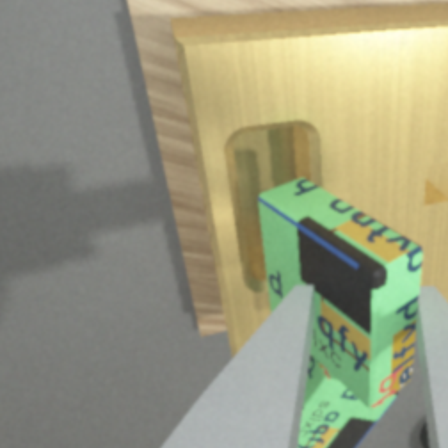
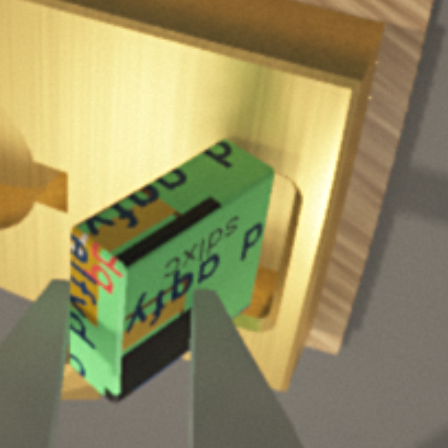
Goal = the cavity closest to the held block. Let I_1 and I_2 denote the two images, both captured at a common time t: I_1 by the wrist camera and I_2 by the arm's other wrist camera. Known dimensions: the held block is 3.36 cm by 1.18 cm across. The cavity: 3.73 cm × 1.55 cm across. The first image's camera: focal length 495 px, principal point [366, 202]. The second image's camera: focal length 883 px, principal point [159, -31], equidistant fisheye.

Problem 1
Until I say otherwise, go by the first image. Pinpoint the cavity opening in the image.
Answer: [280, 213]

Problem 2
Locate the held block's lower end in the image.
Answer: [286, 250]

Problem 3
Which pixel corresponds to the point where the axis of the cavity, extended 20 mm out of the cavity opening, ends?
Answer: [304, 266]

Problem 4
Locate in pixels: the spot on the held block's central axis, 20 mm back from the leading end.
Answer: [345, 295]

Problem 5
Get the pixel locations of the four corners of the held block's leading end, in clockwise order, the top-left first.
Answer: [258, 195], [302, 178], [308, 295], [272, 316]

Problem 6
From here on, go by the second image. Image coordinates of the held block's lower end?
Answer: [238, 225]

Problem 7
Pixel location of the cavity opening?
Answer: [238, 251]

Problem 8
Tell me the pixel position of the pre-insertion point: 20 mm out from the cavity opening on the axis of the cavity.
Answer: [198, 326]

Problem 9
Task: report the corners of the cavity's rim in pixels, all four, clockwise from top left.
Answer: [208, 161], [294, 187], [264, 329], [190, 304]

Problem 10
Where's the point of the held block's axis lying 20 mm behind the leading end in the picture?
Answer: [157, 280]

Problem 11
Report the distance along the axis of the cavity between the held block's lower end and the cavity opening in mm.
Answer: 2.3 mm

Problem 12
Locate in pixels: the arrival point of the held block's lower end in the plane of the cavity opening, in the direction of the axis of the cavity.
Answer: [242, 217]

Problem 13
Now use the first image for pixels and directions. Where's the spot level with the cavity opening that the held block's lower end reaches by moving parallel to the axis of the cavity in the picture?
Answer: [284, 245]

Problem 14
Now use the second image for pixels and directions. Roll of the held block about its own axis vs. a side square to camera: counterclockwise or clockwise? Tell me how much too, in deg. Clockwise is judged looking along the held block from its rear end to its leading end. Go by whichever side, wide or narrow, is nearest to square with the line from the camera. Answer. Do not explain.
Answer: 32.1° counterclockwise

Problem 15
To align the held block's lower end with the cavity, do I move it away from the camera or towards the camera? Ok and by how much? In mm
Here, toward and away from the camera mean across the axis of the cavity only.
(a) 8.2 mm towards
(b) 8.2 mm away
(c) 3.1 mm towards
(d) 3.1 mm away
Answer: b

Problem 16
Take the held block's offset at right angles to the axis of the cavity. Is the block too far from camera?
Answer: No
